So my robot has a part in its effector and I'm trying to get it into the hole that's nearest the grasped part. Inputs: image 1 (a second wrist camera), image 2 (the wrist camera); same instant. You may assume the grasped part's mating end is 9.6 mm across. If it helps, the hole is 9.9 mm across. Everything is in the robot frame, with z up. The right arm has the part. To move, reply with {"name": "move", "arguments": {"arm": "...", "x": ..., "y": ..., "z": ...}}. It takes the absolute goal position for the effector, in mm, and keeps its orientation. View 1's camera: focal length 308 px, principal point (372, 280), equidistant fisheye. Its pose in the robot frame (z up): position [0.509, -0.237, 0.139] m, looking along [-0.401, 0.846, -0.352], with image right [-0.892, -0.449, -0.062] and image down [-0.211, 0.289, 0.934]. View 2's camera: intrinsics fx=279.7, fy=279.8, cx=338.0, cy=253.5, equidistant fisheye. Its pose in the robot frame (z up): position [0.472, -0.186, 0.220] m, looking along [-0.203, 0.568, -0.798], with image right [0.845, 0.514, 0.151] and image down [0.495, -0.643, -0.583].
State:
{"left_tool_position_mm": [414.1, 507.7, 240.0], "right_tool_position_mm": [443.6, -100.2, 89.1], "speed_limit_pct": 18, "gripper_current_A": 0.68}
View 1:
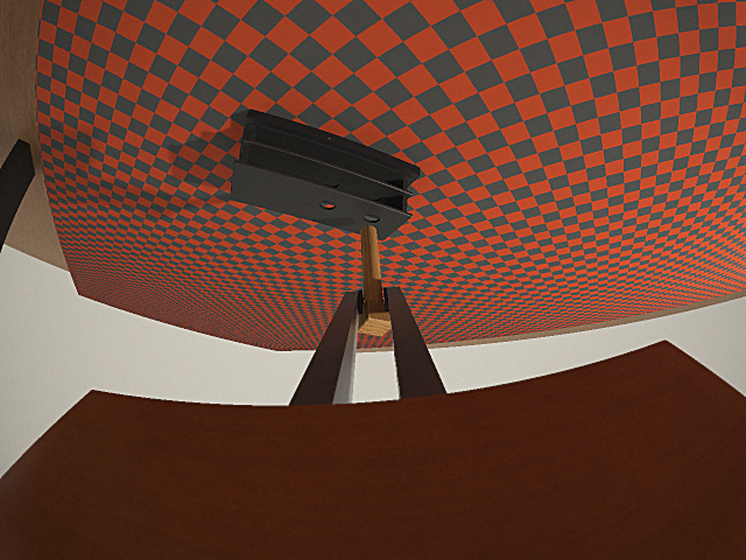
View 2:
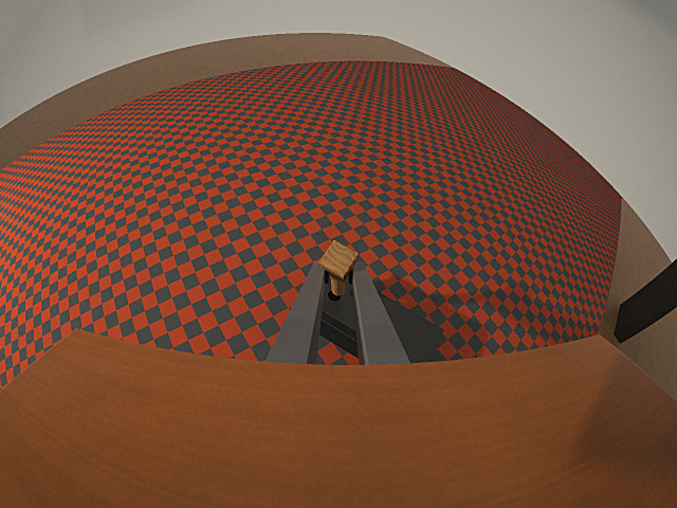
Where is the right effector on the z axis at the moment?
89.1 mm
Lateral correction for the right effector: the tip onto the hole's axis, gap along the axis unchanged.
{"name": "move", "arguments": {"arm": "right", "x": 442.5, "y": -101.9, "z": 89.1}}
